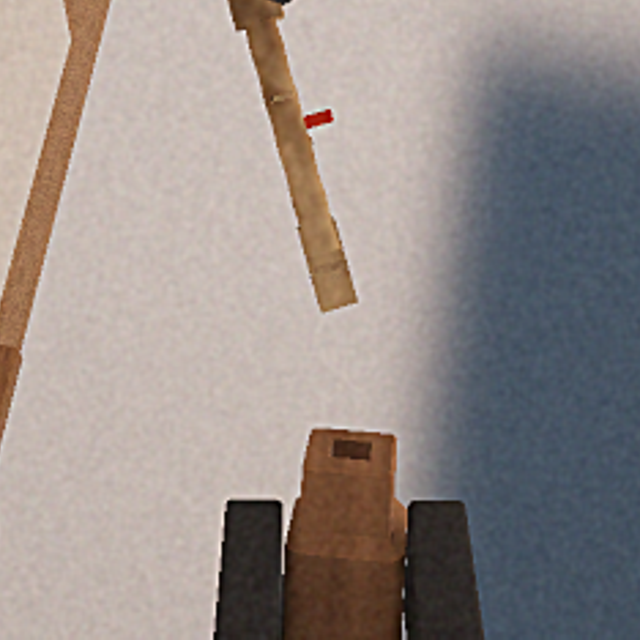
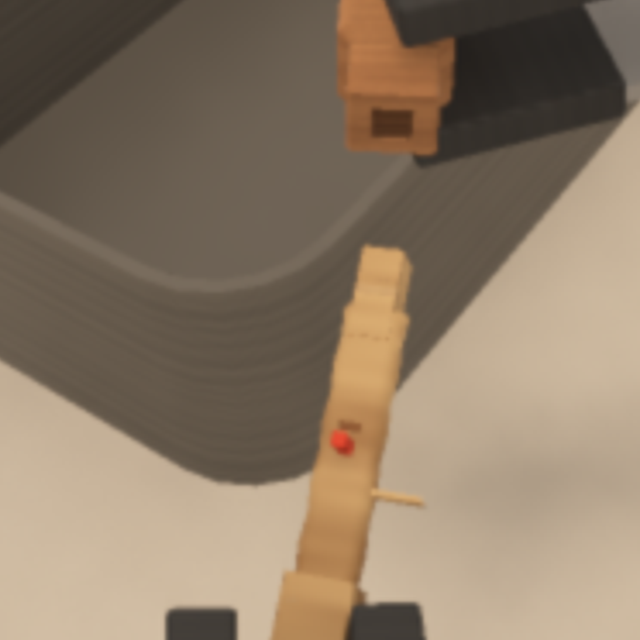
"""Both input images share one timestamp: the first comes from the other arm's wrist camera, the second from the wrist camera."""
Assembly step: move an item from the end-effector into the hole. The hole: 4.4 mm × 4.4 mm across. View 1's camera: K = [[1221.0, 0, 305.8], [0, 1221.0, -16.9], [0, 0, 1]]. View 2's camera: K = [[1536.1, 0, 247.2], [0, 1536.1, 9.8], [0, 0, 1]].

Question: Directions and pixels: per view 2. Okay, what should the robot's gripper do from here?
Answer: Swing the item's back end 8° right and 19° closer to the camera, pivoting on its tip. Roll it 11° clockwise, as seen from its back end. Move the item 2.0 mm closer to the camera. Then slide it straight in.
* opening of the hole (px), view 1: [351, 448]
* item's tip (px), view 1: [338, 305]
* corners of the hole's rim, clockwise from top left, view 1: [332, 438], [372, 441], [369, 460], [329, 456]
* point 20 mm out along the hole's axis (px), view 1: [358, 269]
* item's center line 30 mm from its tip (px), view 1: [263, 36]
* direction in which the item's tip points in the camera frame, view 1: [0.27, 0.96, -0.09]
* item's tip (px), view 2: [388, 255]
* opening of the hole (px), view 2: [391, 124]
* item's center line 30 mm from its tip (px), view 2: [329, 565]
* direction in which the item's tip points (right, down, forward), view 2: [0.22, -0.87, 0.45]
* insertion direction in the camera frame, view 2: [0.10, -0.68, 0.73]
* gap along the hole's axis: 16.0 mm
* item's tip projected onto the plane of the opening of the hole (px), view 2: [393, 137]
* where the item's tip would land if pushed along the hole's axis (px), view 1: [332, 448]
